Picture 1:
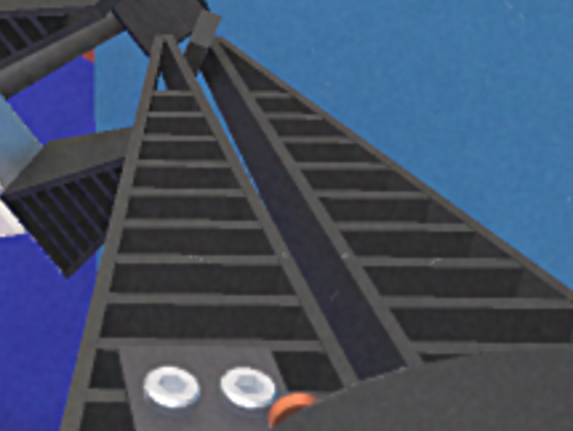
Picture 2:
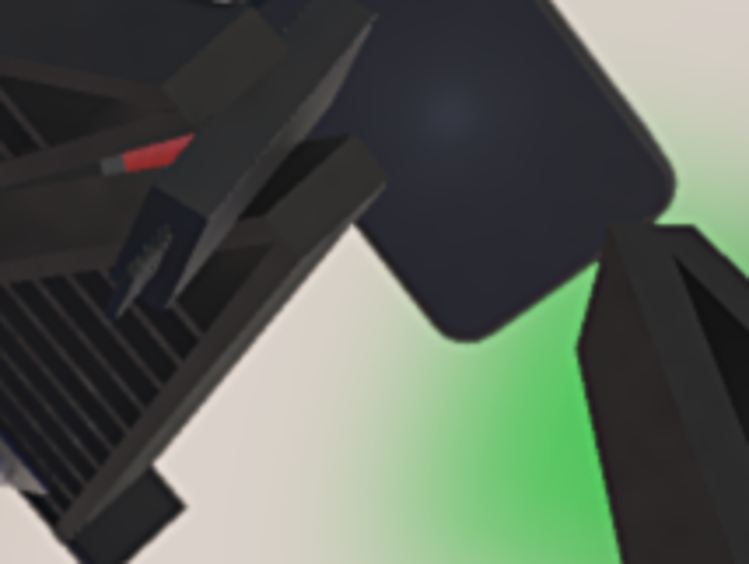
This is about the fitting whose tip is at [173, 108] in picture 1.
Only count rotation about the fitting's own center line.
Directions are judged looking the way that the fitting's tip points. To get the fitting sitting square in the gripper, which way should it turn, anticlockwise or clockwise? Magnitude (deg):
25 deg anticlockwise
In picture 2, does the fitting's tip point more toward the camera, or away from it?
Toward
